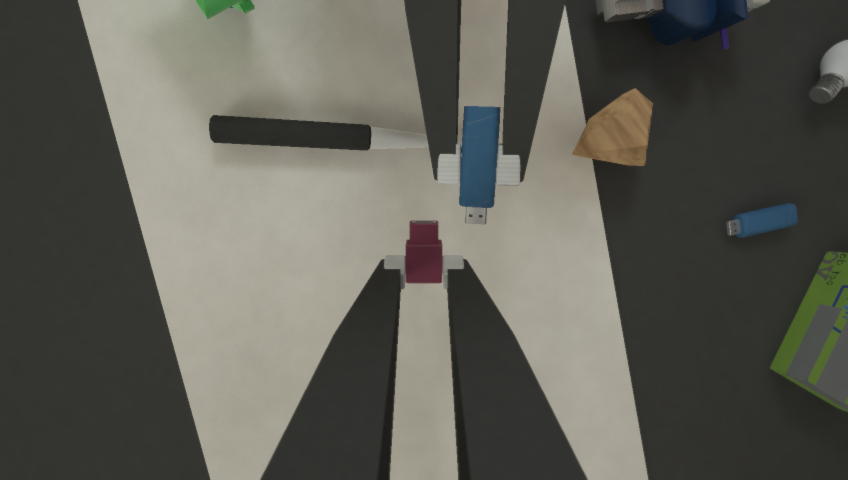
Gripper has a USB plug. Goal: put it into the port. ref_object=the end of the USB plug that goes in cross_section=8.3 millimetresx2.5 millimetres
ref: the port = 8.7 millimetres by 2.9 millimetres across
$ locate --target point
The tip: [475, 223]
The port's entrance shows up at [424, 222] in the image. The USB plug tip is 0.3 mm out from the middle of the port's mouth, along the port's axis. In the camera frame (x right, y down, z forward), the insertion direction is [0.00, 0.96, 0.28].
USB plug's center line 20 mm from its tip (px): [478, 171]
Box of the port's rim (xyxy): [412, 221, 435, 223]
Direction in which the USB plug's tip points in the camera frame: [-0.03, 0.97, 0.24]
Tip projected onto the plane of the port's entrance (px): [475, 224]

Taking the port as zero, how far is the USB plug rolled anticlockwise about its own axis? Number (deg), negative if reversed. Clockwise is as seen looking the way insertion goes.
-7

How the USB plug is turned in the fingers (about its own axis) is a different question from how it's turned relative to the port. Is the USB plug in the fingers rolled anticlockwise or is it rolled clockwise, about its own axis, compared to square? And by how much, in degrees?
0 degrees

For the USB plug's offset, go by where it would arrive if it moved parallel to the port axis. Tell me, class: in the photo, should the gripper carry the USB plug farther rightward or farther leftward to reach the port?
It should carry it farther leftward.

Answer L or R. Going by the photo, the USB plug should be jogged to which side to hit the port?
L

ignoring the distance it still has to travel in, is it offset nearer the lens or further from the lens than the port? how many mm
nearer the lens, 2.9 mm

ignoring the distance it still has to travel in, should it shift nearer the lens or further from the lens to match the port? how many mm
further from the lens, 2.9 mm

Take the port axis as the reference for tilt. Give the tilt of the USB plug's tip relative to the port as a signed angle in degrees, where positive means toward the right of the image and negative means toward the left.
-2°
